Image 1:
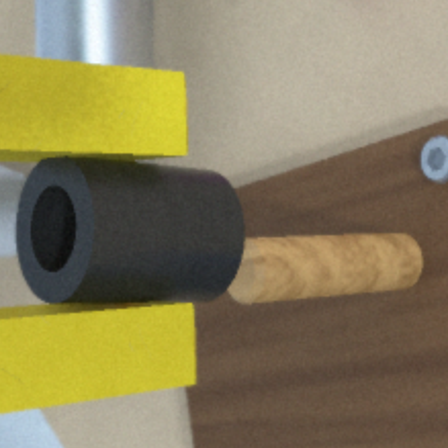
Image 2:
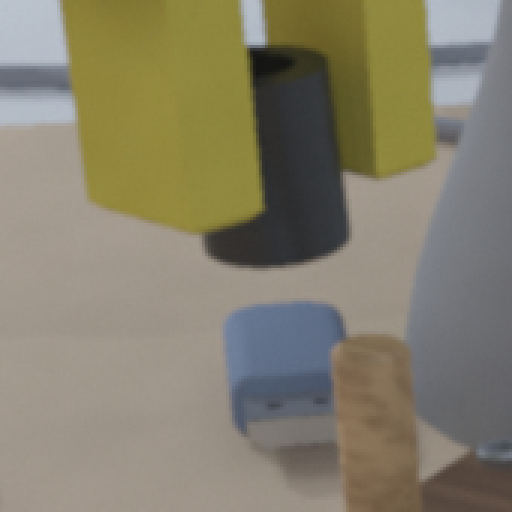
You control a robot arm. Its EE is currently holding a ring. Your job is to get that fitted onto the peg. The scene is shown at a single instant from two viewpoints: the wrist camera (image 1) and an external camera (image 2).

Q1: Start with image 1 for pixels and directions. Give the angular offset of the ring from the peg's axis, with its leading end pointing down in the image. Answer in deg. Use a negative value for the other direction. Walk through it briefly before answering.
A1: Leading end at (204, 236)
10 mm back along its center line: (128, 232)
If it were straight, that would be at (129, 238)
The difference has a component of 6.2 px up in the image
At about 9.44 px/mm, that's 6.2 / 9.44 = 0.7 mm
Its back end leans asin(0.7 / 10) = 4° that way, so its leading end points down in the image
Answer: +4

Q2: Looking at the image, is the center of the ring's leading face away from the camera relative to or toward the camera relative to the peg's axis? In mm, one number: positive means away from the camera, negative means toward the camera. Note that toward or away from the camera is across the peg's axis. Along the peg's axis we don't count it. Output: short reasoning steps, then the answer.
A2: Image 1: leading end at (204, 236), peg at (238, 271)
Image 2: leading end at (278, 242), peg at (370, 344)
Let g be the gap along the axis, d the offset away from image 1's camera, and s the offset downward in image 1
s ≈ -4.4 mm
In image 1 it looks 3.5 mm out along the axis: 0.77 g + 0.64 d + 0.01 s = 3.5
In image 2 it looks 11.2 mm out along the axis: 0.93 g - 0.26 d + 0.25 s = 11.2
Solving: g = 11.1 mm, d = -7.8 mm
Answer: -7.8
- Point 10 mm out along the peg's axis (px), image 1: (172, 275)
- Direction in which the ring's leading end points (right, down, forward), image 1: [0.69, 0.01, 0.72]
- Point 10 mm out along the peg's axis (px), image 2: (363, 255)
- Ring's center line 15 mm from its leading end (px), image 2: (257, 103)
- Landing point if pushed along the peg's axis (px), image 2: (288, 340)
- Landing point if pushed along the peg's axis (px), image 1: (277, 233)

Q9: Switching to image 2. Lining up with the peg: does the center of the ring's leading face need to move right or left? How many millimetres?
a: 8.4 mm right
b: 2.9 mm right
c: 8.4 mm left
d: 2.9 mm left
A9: a

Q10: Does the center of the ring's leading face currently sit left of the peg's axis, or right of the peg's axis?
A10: Left
